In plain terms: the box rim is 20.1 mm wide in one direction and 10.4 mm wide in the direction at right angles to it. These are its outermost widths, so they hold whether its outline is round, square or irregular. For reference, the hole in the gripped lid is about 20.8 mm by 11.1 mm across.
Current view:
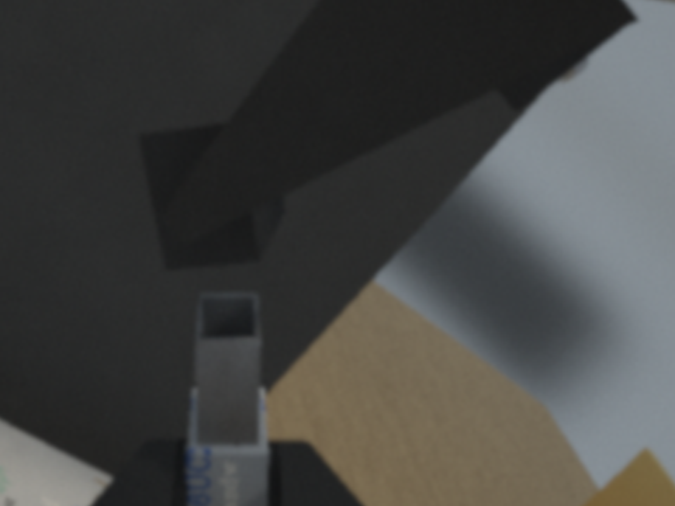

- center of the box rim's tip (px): (228, 315)
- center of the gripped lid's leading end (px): (229, 239)
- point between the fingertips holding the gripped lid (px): (202, 198)
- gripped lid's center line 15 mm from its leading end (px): (213, 151)
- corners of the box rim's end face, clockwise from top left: (200, 293), (257, 294), (260, 341), (195, 340)
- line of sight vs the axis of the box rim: 67 deg
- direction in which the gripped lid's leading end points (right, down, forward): [0.15, 0.90, 0.40]
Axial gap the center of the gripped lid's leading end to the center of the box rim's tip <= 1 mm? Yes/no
no
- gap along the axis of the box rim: 13.6 mm
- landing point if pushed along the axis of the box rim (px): (228, 315)
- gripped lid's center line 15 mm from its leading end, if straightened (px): (230, 150)
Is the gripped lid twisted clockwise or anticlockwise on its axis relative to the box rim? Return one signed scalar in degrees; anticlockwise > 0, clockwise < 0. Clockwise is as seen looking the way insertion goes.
-12
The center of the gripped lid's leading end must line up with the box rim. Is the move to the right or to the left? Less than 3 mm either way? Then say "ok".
ok
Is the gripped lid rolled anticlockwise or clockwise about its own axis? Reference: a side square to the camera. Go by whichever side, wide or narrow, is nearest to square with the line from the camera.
clockwise
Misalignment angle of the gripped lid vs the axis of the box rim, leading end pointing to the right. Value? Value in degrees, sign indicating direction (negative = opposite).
10
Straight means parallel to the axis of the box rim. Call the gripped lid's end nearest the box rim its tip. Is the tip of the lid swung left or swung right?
It's swung right.
